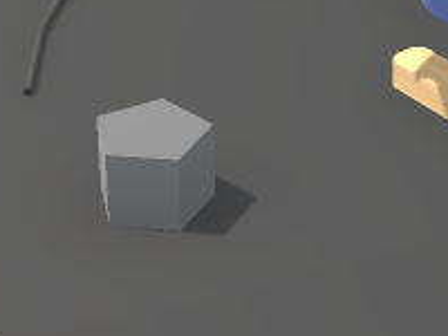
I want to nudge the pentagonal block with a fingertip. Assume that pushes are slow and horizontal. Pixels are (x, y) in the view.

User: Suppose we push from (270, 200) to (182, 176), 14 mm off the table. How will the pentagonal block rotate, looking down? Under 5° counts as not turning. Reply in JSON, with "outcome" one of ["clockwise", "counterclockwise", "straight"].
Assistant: {"outcome": "straight"}

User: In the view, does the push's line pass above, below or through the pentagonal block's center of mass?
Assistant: Through it

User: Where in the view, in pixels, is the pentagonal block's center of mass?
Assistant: (152, 165)
